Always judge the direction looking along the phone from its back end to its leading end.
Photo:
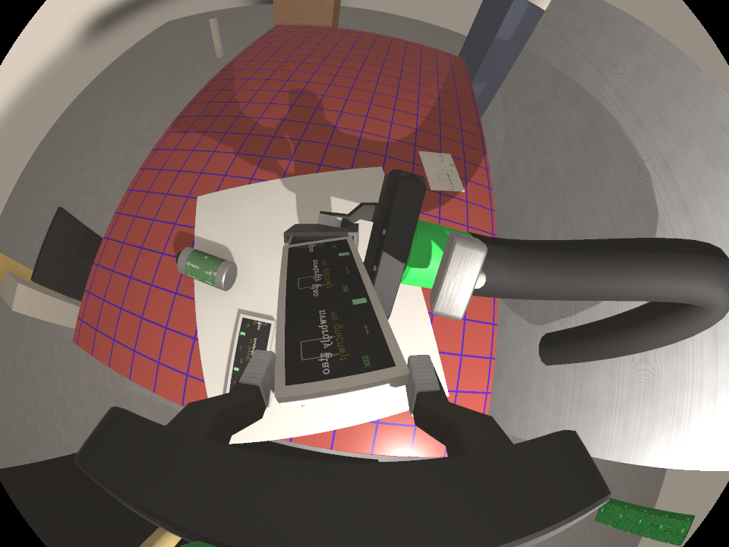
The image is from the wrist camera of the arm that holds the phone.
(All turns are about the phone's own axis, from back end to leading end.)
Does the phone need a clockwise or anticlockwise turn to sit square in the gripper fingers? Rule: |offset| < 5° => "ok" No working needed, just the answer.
ok

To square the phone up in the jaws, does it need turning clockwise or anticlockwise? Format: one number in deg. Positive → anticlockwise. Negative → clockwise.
-3

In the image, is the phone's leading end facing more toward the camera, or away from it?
away
